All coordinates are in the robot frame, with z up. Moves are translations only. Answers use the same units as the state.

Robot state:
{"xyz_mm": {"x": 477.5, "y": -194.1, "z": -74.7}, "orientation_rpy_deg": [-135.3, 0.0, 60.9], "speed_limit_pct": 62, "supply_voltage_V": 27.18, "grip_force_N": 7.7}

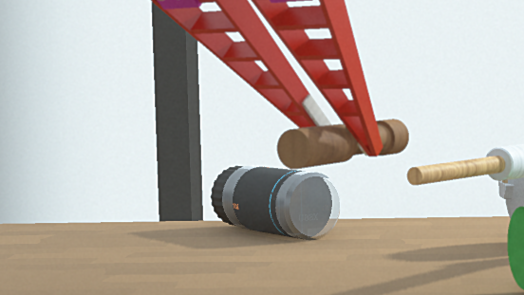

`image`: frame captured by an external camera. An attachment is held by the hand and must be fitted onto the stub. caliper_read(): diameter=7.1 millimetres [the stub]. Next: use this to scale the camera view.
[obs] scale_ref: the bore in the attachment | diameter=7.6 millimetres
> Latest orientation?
[-135.3, 0.0, 60.9]
